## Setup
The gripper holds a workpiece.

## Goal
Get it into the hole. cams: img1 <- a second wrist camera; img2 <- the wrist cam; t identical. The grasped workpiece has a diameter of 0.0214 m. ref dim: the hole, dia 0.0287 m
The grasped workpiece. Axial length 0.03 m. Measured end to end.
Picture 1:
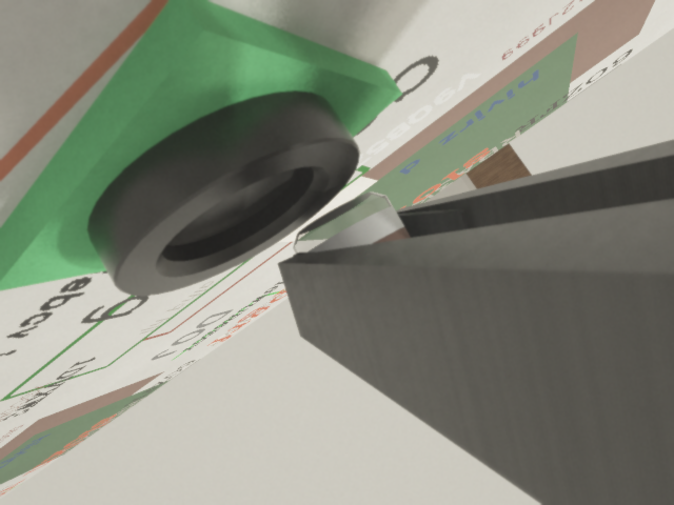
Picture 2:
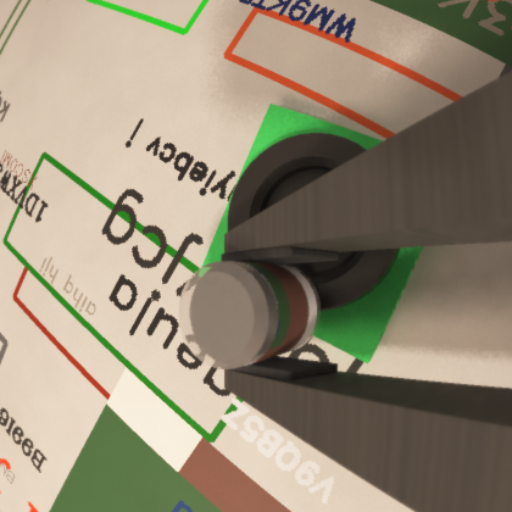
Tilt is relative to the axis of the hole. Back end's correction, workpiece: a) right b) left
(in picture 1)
a
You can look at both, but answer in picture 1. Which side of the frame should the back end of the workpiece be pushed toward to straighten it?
Right
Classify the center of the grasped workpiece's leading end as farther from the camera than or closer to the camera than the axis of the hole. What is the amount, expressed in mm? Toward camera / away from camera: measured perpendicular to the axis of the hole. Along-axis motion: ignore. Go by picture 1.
17.3 mm farther
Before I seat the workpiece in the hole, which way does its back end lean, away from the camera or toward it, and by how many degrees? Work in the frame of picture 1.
Away from the camera, by 7 degrees.
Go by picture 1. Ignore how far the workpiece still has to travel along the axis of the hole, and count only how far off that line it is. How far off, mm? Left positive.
-14.7 mm
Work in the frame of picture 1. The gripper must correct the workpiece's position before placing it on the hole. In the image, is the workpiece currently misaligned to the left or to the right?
To the right
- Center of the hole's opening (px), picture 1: [247, 225]
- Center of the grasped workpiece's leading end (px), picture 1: [334, 213]
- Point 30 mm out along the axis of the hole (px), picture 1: [340, 380]
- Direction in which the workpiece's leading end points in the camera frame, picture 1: [-0.49, -0.87, 0.04]
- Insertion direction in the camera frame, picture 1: [-0.52, -0.84, 0.16]
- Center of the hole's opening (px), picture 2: [309, 219]
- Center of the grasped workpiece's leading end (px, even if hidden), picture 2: [283, 308]
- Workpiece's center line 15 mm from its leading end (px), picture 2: [253, 311]
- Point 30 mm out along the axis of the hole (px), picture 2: [265, 197]
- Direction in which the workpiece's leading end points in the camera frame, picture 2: [0.53, -0.04, 0.84]
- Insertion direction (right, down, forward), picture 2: [0.42, -0.01, 0.91]
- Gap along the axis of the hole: 2.3 mm
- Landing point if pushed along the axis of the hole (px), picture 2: [286, 307]
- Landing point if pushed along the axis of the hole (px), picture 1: [328, 204]
